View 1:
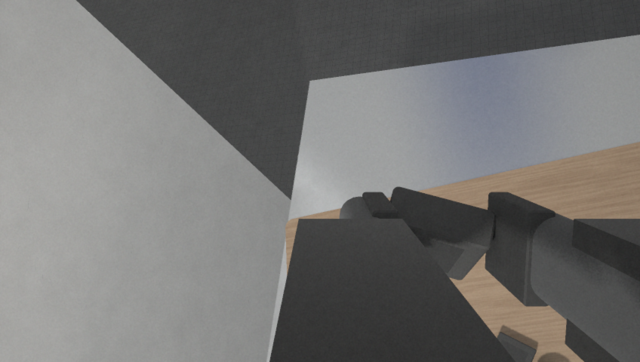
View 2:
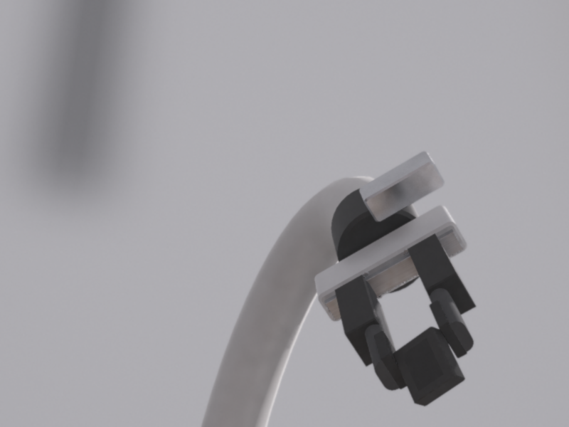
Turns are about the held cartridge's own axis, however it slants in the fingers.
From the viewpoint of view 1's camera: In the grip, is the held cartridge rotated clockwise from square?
Yes
